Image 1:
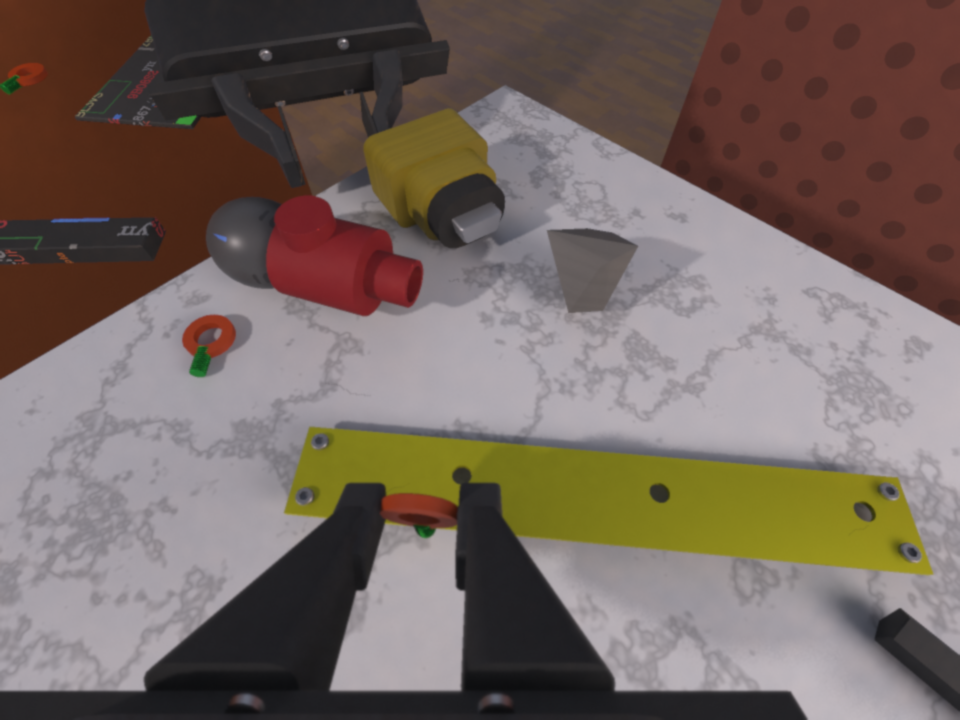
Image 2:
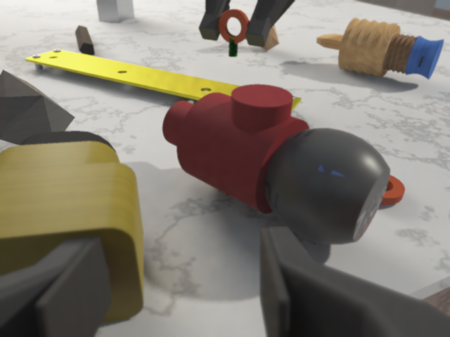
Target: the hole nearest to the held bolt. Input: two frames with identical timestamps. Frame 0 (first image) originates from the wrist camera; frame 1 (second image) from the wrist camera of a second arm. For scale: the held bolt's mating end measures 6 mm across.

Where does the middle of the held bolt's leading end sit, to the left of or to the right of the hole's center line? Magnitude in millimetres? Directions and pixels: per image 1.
Left, 13.5 mm

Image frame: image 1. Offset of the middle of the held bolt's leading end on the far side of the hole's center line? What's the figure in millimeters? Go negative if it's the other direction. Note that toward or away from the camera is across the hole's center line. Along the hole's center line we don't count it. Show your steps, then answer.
Image 1: lower end at (426, 527), hole at (461, 475)
Image 2: lower end at (232, 56), hole at (205, 89)
Let g be the gap along the axis, d the offset away from image 1's camera, and s the offset to the right in image 1
s ≈ -13.5 mm
In image 1 it looks -13.2 mm out along the axis: 0.32 g + 0.94 d + 0.12 s = -13.2
In image 2 it looks 20.4 mm out along the axis: 0.94 g - 0.34 d + 0.07 s = 20.4
Solving: g = 16.3 mm, d = -17.9 mm
Final answer: -17.9
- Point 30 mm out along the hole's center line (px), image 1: (458, 439)
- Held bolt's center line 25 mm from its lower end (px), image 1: (417, 503)
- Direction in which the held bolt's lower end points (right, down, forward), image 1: [-0.01, 0.52, 0.85]
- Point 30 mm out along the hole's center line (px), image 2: (205, 38)
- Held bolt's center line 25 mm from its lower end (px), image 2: (234, 12)
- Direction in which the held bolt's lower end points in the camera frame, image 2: [-0.03, 0.84, 0.54]
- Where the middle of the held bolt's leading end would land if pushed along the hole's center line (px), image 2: (231, 81)
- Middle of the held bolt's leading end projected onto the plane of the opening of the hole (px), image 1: (430, 539)
